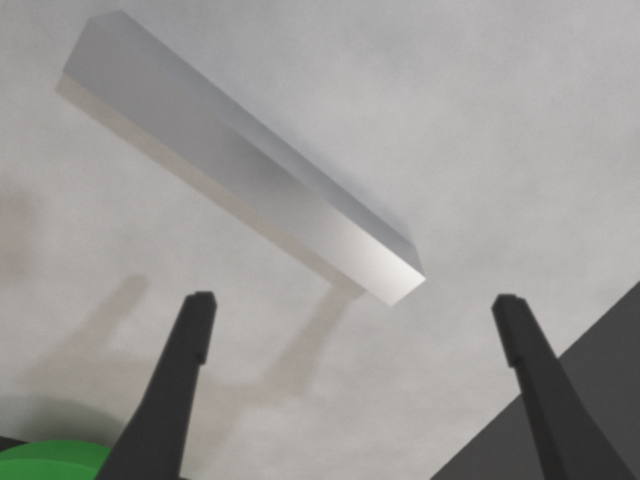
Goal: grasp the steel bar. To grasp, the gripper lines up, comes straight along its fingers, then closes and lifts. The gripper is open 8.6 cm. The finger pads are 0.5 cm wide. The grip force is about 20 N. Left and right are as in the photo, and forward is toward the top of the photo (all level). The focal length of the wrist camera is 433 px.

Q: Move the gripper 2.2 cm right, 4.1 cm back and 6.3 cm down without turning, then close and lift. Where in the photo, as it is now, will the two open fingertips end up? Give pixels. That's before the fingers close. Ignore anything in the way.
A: (299, 278) and (477, 279)

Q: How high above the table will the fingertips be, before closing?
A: 1.4 cm

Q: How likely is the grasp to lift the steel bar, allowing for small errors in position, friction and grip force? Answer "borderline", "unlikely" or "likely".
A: unlikely

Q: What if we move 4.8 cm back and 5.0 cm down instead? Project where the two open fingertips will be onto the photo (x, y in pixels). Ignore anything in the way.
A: (252, 307) and (437, 309)

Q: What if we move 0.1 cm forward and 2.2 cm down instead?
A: (229, 254) and (473, 257)

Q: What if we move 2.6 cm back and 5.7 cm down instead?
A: (250, 259) and (439, 260)

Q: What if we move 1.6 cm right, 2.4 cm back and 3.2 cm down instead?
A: (280, 292) and (494, 294)

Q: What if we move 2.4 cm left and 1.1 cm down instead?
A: (150, 275) and (408, 277)

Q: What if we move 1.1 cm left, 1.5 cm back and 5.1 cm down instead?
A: (219, 245) and (420, 247)

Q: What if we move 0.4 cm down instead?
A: (218, 289) and (488, 292)

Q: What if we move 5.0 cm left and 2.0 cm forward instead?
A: (30, 241) and (331, 244)
